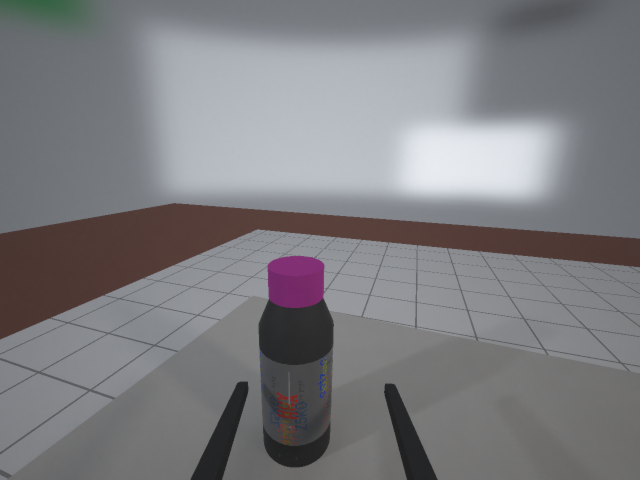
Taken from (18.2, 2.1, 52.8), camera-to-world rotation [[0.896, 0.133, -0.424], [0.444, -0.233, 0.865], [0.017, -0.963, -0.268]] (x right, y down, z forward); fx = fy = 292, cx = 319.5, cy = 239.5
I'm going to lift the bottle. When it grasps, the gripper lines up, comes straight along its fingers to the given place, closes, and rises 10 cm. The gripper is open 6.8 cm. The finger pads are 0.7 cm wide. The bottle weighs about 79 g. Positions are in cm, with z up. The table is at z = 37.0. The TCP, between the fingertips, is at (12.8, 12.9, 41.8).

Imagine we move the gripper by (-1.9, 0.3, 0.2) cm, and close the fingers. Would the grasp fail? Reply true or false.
false

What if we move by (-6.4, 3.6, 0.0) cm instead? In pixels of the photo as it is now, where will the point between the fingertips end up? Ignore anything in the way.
(257, 320)

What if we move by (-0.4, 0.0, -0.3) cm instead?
(310, 389)
